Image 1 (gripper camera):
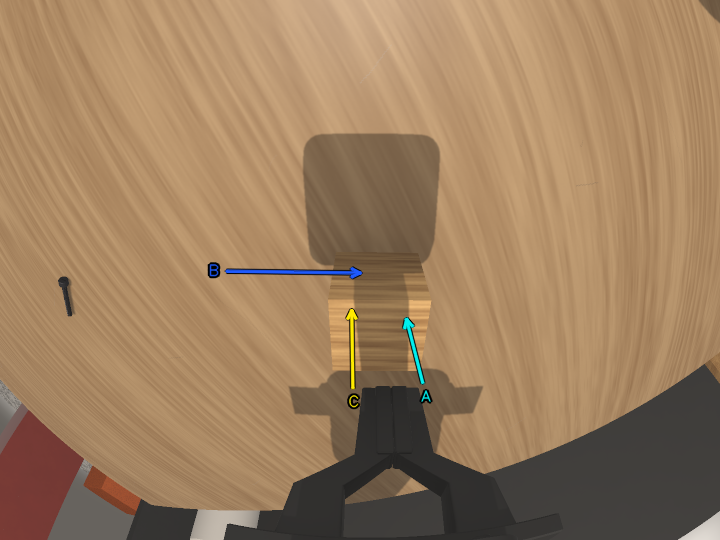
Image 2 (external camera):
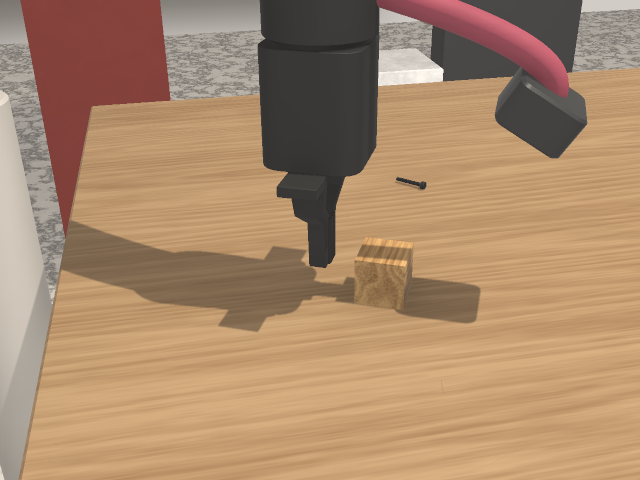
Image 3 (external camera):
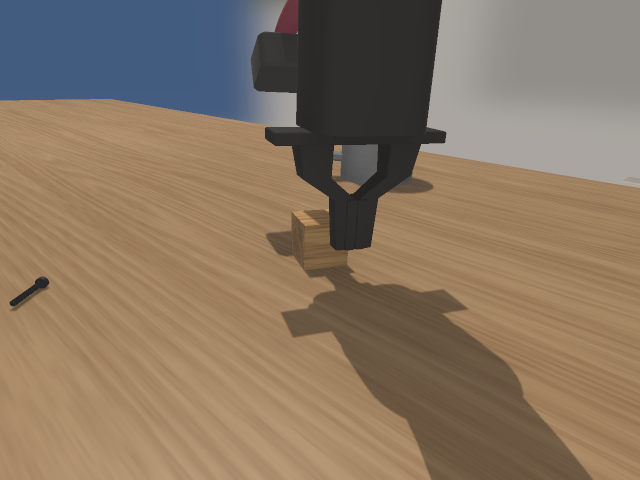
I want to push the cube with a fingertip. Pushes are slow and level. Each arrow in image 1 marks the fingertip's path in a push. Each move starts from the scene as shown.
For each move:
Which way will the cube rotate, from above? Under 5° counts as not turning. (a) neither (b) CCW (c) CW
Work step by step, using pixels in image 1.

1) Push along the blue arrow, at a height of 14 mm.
Center of mass: (377, 310)
Path: (227, 271) to (359, 273)
Looking along the push, its line passes 14 mm left of the center of mass.
Pushing on the left turns it clockwise.
Answer: c

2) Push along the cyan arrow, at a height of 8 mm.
Center of mass: (377, 310)
Path: (422, 382) to (406, 319)
Looking along the push, its line passes 8 mm right of the center of mass.
Pushing on the right turns it counterclockwise.
Answer: b
